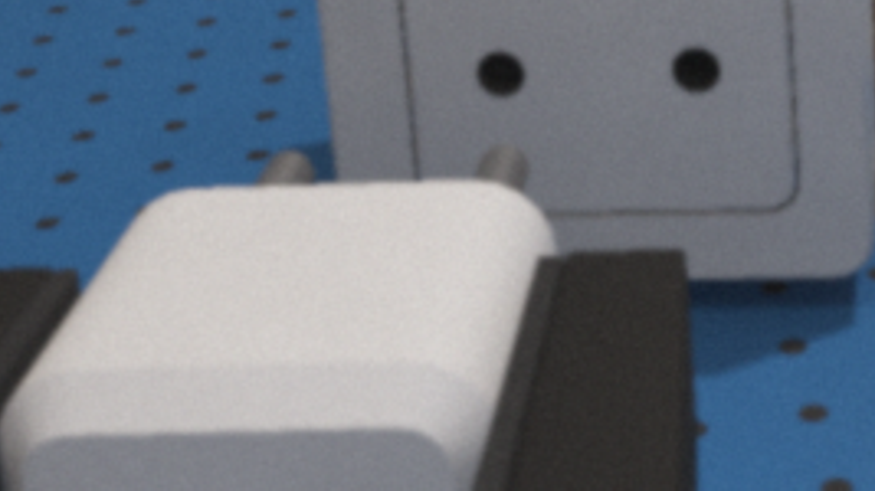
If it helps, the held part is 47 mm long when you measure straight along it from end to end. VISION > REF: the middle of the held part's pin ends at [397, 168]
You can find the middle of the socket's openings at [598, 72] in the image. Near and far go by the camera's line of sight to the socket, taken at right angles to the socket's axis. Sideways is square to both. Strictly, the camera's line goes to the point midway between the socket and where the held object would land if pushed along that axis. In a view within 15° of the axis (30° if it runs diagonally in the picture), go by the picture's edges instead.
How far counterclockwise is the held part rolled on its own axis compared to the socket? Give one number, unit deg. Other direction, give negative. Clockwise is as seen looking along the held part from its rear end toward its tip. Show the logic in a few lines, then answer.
Across its tip, its midline runs from [267, 172] to [529, 163]
Matched to the socket, that would run from [267, 172] to [529, 163]
So it's rolled about 0°
Answer: 0
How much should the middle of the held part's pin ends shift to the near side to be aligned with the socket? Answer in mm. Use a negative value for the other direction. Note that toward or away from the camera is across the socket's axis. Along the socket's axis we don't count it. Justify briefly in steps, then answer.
Tip at [397, 168], socket at [598, 72]
Gap along the axis ≈ 18.5 mm
Pushed straight in, it lands at [444, 77]
Its miss has a component of 64.7 px to the far side
Scale that way ≈ 9.53 px/mm
Offset = 64.7 / 9.53 = 6.8 mm
Answer: +6.8
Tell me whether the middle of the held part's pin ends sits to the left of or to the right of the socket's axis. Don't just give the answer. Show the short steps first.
Tip at [397, 168], socket at [598, 72]
Gap along the axis ≈ 18.5 mm
Pushed straight in, it lands at [444, 77]
Its miss has a component of 138.9 px left
Scale that way ≈ 10.36 px/mm
Offset = 138.9 / 10.36 = 13.4 mm
Answer: Left
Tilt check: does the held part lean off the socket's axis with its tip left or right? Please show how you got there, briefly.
Tip at [397, 168]
30 mm back along its center line: [309, 362]
If it were straight, that would be at [297, 362]
The difference has a component of 11.3 px right
At about 13.72 px/mm, that's 11.3 / 13.72 = 0.8 mm
Its rear end leans asin(0.8 / 30) = 2° that way, so its tip points left
Answer: Left
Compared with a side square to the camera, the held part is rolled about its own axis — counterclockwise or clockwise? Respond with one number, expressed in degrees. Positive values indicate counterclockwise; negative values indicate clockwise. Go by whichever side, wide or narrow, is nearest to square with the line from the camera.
+28
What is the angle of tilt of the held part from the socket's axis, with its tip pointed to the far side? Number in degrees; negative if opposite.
+1
